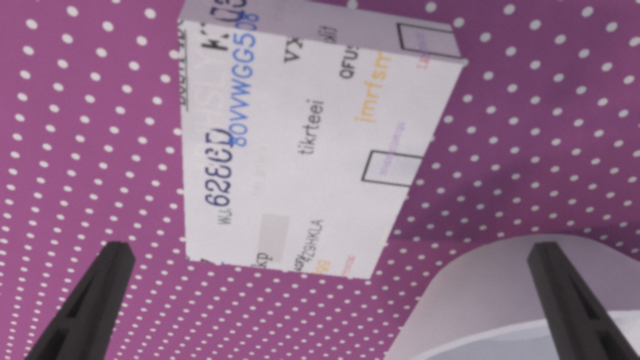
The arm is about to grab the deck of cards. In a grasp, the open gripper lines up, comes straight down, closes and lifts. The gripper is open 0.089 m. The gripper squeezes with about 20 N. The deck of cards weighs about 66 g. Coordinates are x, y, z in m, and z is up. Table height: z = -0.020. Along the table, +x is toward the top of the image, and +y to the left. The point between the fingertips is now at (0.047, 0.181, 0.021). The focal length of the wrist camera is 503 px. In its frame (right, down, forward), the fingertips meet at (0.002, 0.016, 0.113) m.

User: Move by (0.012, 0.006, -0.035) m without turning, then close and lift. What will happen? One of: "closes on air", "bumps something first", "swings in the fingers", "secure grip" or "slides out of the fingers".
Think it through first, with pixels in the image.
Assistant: Open fingertips: (133, 110) and (480, 109)
Their height above the table: 0.006 m
Way in: clear.
The fingers overlap it by 0.011 m from their tips.
Width at the pads: 0.060 m
Once gripped, the pads press on it about 10° from head-on.
Weight: about 66 g
Center of mass: (298, 159), 0.015 m horizontally from the middle of where it's gripped
The pads can hold that.
Answer: secure grip
